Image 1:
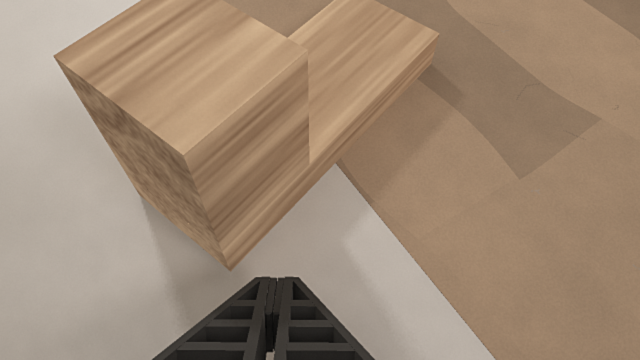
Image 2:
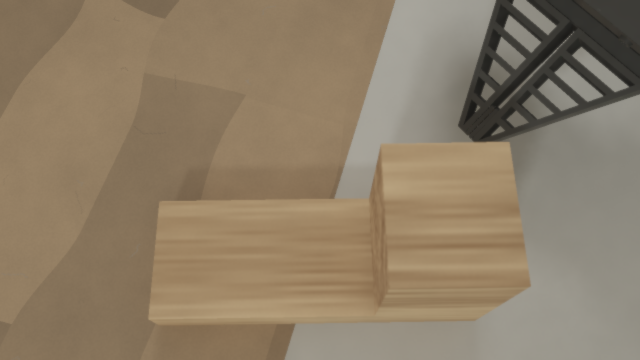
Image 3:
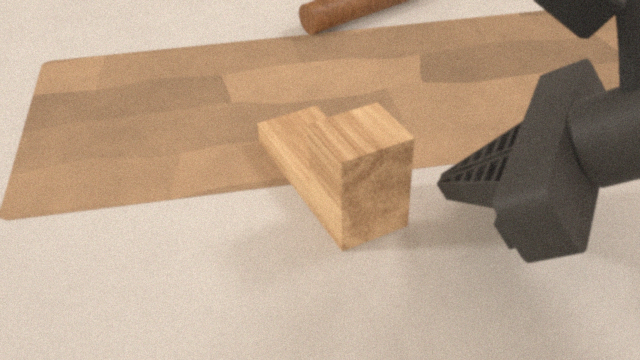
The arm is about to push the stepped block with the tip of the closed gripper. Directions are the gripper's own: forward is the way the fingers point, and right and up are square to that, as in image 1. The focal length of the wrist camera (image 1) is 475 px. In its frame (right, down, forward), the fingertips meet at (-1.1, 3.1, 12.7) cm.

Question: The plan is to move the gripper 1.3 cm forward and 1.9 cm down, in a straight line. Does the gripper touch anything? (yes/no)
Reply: yes

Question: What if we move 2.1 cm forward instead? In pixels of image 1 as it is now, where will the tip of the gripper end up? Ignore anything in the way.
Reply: (283, 254)
